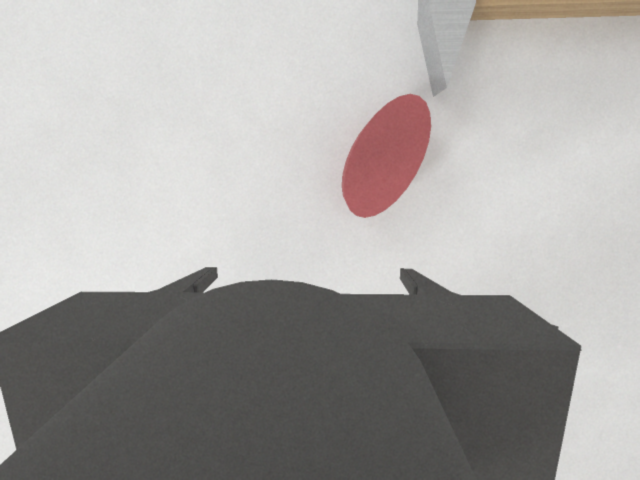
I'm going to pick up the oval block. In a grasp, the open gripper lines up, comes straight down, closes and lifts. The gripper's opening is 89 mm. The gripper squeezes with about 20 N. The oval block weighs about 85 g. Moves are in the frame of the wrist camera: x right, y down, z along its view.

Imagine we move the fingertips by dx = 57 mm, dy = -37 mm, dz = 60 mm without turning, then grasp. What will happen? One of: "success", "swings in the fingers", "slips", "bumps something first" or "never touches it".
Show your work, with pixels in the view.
Open fingertips: (329, 209) and (462, 209)
Their height above the table: 20 mm
Way in: clear.
The fingers overlap it by 18 mm from their tips.
They meet a corner or a slope.
That's too steep for friction to hold.
Answer: slips
